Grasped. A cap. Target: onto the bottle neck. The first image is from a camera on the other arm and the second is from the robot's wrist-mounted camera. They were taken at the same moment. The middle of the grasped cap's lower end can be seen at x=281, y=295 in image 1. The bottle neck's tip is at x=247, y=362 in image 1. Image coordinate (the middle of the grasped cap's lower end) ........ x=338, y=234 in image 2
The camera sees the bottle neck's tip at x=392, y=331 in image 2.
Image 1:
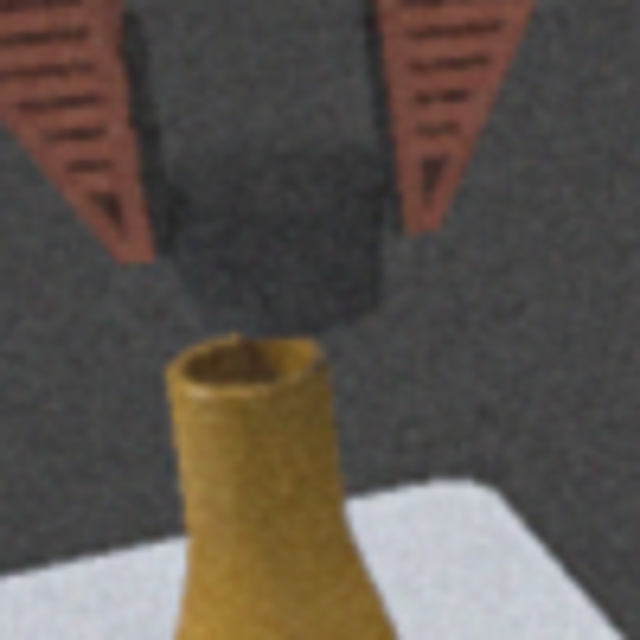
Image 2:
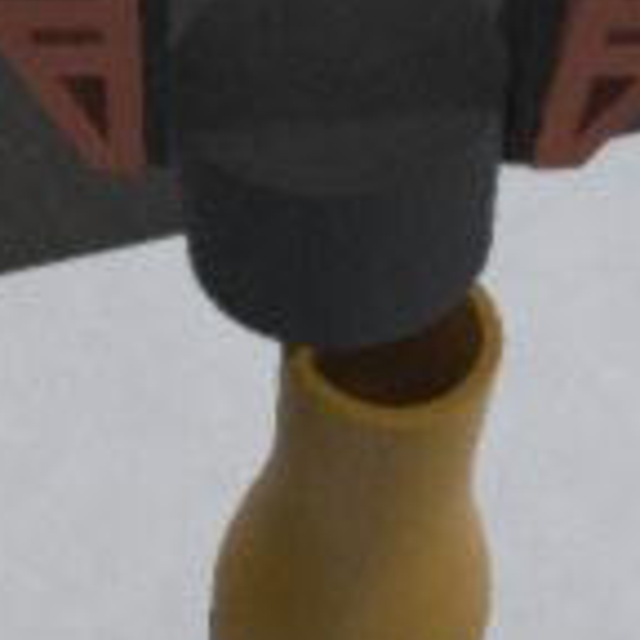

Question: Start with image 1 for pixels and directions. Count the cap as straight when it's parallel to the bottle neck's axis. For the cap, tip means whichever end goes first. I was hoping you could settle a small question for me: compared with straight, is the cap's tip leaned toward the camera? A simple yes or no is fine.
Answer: No
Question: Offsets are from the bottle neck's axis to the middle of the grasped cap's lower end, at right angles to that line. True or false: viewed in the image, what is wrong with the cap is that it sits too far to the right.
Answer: True
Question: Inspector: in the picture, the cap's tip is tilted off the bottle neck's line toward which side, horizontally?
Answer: Left
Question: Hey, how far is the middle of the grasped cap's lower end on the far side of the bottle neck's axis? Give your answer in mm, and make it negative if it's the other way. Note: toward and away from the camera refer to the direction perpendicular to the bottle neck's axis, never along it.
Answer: -3
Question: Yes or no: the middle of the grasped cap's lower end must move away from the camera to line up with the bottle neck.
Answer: Yes
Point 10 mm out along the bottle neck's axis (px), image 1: x=235, y=275
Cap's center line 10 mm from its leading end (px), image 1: x=278, y=208
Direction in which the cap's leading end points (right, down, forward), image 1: [-0.06, 0.89, 0.45]
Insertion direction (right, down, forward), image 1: [0.03, 0.92, 0.39]
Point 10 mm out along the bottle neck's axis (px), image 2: x=406, y=242
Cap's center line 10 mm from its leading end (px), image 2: x=337, y=123
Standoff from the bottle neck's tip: 8 mm
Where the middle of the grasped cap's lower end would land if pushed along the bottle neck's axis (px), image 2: x=330, y=306
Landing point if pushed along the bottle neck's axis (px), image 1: x=290, y=366
